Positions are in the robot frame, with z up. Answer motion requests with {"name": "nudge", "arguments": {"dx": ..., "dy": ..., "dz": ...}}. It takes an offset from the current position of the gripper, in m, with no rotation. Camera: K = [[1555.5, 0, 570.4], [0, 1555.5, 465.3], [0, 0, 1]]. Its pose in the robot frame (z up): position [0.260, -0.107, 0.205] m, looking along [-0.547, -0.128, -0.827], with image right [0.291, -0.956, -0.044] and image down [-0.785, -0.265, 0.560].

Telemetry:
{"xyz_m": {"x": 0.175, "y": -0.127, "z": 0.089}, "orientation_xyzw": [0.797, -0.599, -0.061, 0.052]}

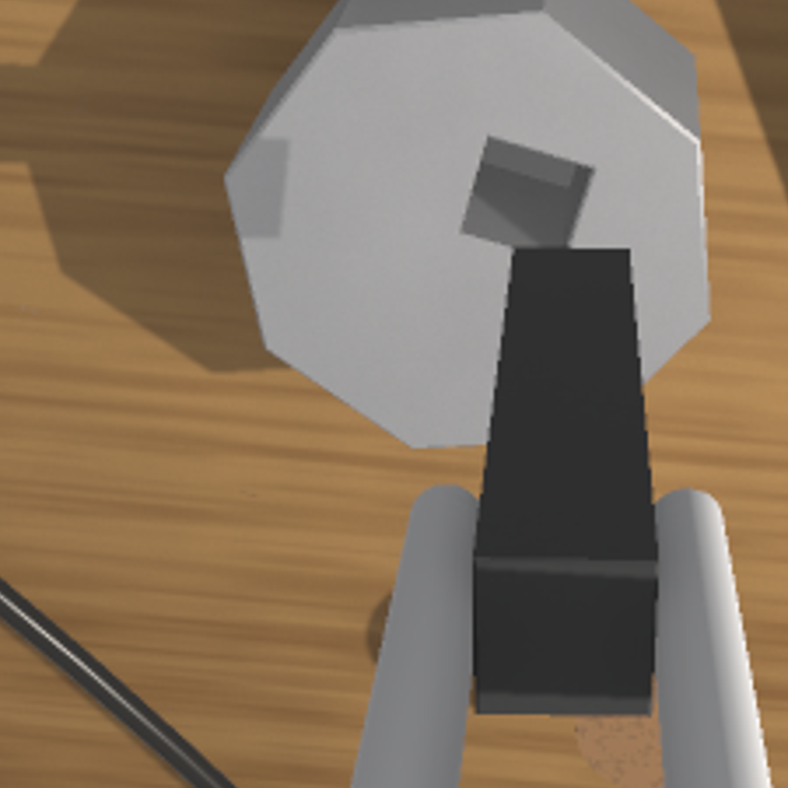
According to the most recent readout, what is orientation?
[0.797, -0.599, -0.061, 0.052]
